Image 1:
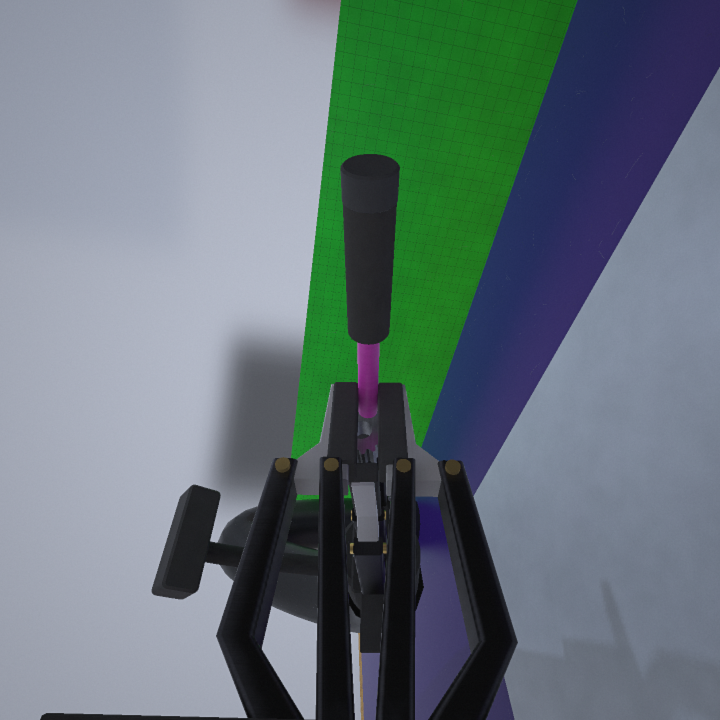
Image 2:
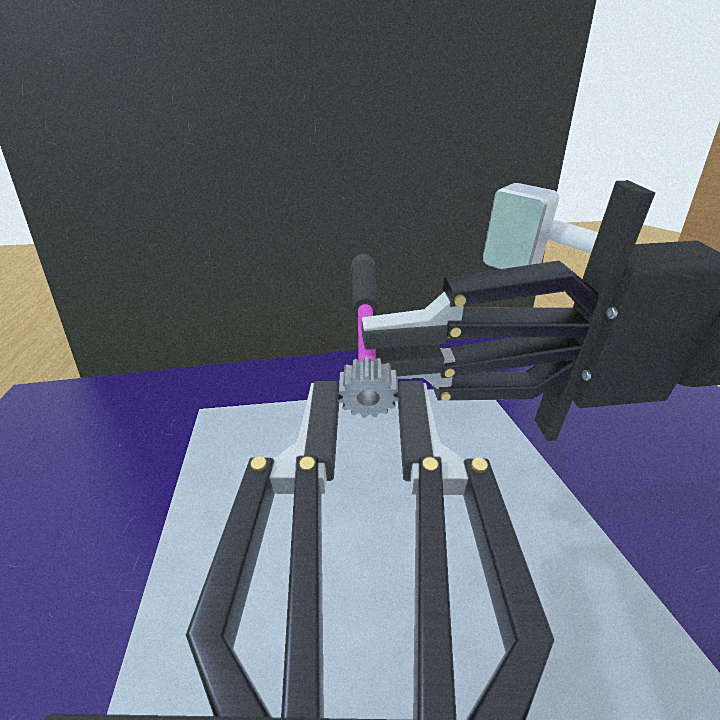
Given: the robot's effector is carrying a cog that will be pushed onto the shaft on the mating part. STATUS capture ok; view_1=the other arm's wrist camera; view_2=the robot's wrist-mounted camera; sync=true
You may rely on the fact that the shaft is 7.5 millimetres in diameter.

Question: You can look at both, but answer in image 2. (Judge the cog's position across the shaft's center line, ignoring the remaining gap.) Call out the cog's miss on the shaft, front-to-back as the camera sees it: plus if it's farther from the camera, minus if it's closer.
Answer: -2.5 mm
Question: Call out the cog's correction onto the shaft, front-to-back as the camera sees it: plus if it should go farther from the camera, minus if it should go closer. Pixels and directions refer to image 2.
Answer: +2.5 mm
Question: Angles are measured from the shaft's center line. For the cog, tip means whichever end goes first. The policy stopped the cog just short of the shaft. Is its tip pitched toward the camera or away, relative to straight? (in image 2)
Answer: Its tip is pitched toward the camera.
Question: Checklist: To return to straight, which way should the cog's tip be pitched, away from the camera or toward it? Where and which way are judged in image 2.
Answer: The tip should be pitched 3.8° away from the camera.
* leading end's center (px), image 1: (361, 429)
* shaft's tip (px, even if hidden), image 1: (367, 412)
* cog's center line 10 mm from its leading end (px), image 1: (363, 442)
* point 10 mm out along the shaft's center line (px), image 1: (367, 426)
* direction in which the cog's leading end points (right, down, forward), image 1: [-0.08, -0.66, -0.75]
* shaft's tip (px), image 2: (367, 363)
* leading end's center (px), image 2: (368, 378)
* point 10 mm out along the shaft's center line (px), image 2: (368, 378)
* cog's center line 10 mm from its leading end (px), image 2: (368, 397)
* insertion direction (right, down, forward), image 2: [-0.01, -0.61, 0.79]
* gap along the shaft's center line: 12.9 mm
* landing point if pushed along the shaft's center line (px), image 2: (367, 359)
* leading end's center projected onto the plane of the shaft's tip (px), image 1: (361, 411)
